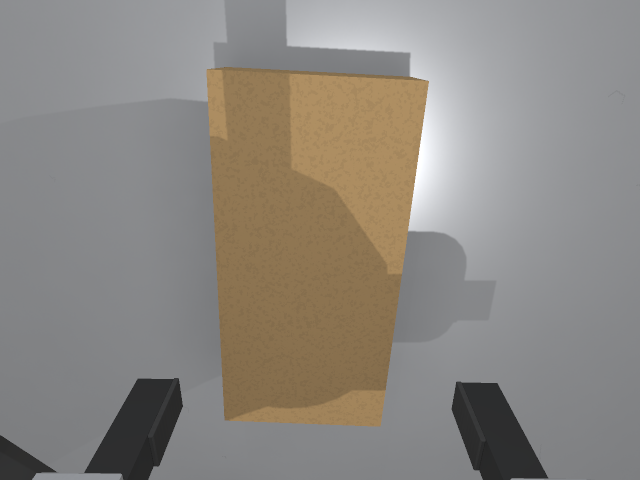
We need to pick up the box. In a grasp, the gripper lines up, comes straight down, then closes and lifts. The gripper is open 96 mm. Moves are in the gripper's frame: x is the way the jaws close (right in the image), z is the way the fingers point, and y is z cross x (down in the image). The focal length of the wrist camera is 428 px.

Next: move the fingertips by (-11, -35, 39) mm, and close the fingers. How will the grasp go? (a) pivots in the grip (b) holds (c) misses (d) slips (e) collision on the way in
b

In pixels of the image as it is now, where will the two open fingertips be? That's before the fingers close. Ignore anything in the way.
(173, 254) and (411, 257)

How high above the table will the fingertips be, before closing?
10 mm

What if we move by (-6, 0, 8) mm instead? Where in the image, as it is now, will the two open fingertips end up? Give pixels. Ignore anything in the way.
(171, 375) and (431, 378)

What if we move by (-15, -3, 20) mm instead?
(156, 348) and (400, 351)

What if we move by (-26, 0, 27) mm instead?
(138, 343) and (371, 346)
